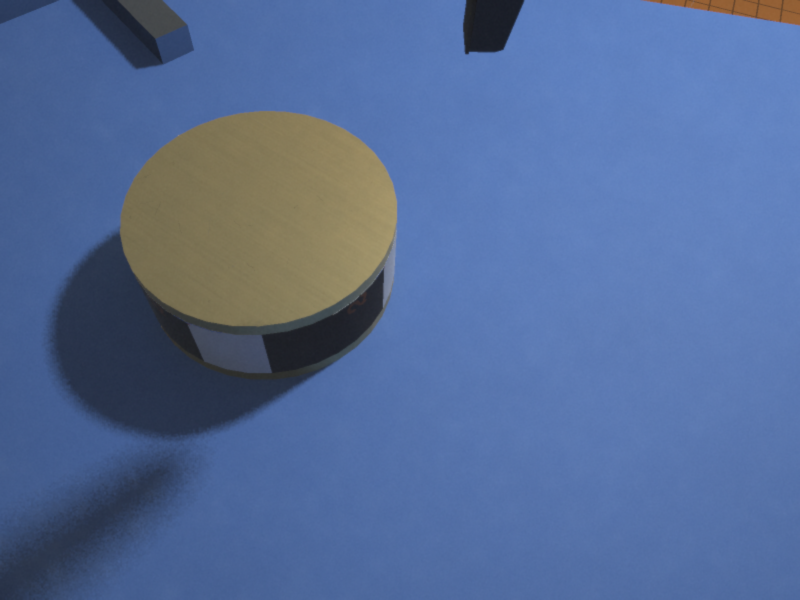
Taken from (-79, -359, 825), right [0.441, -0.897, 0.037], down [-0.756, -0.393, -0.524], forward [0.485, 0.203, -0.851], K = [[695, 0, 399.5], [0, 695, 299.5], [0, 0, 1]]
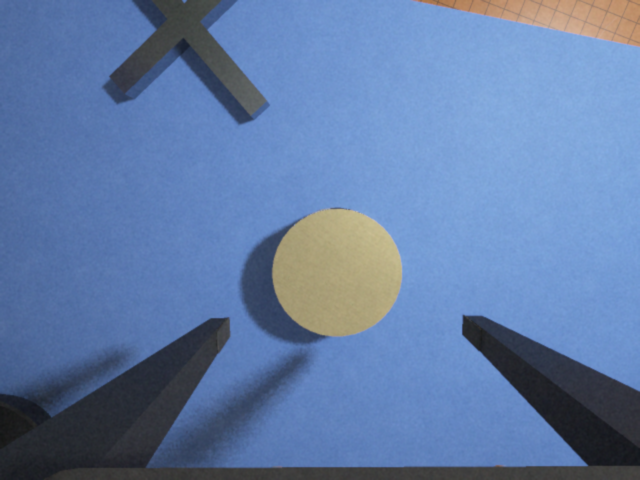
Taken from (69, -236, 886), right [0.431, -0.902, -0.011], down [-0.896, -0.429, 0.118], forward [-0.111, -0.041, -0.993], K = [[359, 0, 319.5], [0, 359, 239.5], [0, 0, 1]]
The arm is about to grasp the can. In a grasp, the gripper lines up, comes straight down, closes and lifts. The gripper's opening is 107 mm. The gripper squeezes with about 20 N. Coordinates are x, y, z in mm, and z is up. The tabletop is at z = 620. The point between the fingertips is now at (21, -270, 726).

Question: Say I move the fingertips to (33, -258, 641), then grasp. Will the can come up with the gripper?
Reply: Yes
